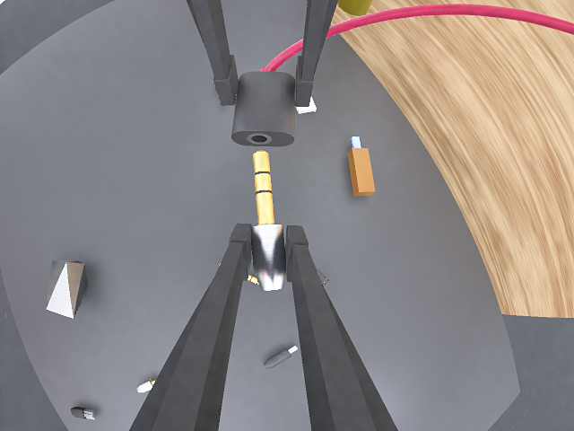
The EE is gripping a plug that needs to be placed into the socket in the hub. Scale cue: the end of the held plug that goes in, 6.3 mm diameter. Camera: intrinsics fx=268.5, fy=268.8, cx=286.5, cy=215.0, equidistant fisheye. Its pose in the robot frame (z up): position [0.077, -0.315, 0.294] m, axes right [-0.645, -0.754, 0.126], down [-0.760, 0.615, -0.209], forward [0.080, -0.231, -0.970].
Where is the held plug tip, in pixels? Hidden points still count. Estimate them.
[260, 152]
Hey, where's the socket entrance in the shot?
[259, 138]
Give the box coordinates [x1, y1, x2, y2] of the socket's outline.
[251, 135, 267, 142]
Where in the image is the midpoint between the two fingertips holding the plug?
[268, 242]
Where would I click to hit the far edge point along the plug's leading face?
[260, 154]
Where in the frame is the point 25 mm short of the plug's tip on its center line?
[265, 213]
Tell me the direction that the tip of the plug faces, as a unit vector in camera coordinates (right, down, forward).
[-0.10, -0.98, 0.16]
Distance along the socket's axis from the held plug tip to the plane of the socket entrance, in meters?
0.0080 m
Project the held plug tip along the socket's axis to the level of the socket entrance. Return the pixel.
[261, 134]
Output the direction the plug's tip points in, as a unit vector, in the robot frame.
[0.82, -0.57, 0.04]
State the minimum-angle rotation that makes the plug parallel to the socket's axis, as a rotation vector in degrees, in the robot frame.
[0, -1, -7]
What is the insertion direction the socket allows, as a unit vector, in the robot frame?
[0.74, -0.67, 0.05]
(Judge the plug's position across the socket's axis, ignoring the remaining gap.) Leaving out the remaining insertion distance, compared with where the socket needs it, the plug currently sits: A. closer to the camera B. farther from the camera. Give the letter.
A
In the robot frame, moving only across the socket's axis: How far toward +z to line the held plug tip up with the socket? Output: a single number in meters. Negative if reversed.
-0.0041
